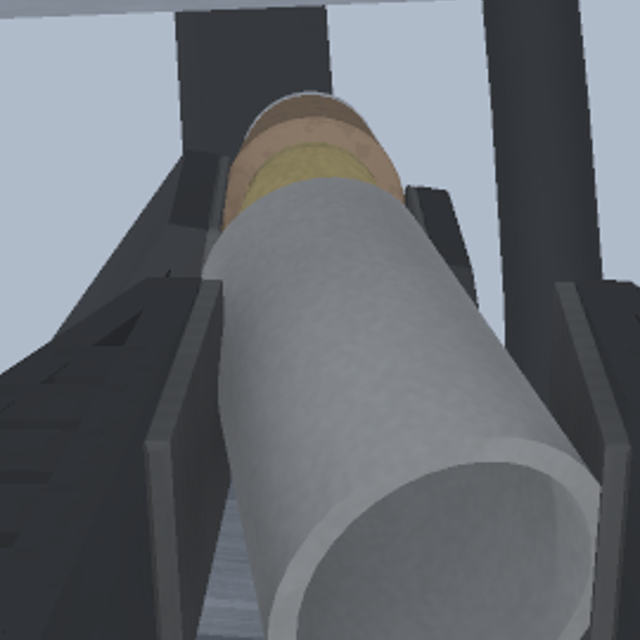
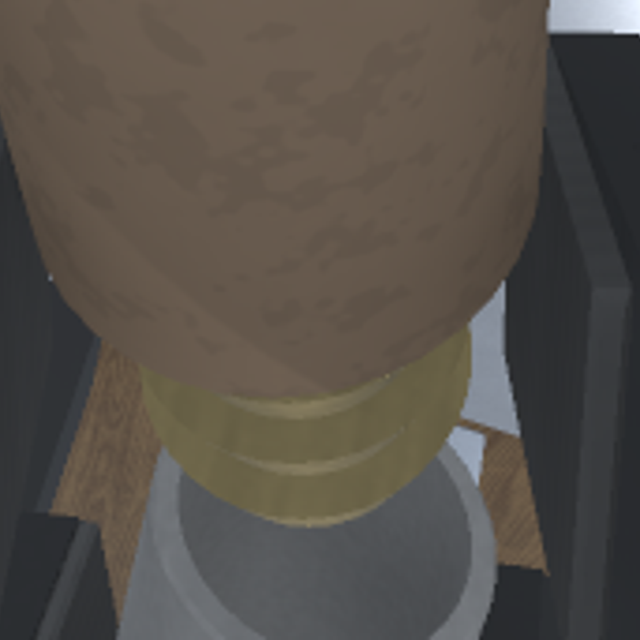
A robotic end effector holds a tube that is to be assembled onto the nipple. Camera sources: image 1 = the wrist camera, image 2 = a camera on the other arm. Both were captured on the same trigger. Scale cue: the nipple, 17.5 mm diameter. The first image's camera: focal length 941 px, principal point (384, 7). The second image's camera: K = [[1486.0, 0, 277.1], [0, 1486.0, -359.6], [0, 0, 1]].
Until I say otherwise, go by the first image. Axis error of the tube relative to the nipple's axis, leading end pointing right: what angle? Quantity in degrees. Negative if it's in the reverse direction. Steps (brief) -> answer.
Leading end at (316, 283)
30 mm back along its center line: (430, 548)
If it were straight, that would be at (325, 422)
The difference has a component of 107.8 px right
At about 16.93 px/mm, that's 107.8 / 16.93 = 6.4 mm
Its rear end leans asin(6.4 / 30) = 12° that way, so its leading end points left
=> -12

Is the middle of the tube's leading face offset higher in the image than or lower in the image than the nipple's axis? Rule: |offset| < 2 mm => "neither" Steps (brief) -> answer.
Leading end at (316, 283), nipple at (315, 249)
Gap along the axis ≈ 13.5 mm
Pushed straight on, it lands at (314, 249)
Its miss has a component of 0.6 px up in the image
Scale that way ≈ 9.7 px/mm
Offset = 0.6 / 9.7 = 0.1 mm
=> neither

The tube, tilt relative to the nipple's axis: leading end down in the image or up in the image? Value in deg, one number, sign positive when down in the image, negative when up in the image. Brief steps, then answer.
Leading end at (316, 283)
30 mm back along its center line: (430, 548)
If it were straight, that would be at (325, 422)
The difference has a component of 145.5 px down in the image
At about 17.18 px/mm, that's 145.5 / 17.18 = 8.5 mm
Its rear end leans asin(8.5 / 30) = 16° that way, so its leading end points up in the image
=> -16

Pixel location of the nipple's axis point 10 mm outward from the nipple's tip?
(316, 274)

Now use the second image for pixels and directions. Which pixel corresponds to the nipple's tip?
(310, 393)

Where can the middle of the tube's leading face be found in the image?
(325, 511)

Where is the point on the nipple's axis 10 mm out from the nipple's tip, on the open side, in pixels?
(321, 484)

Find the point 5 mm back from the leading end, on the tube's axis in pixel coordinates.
(308, 570)

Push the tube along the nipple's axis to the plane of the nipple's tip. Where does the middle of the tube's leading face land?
(311, 392)

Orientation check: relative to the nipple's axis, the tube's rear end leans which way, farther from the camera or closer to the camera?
Closer

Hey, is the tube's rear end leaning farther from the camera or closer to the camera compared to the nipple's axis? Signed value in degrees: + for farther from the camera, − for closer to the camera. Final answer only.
-13
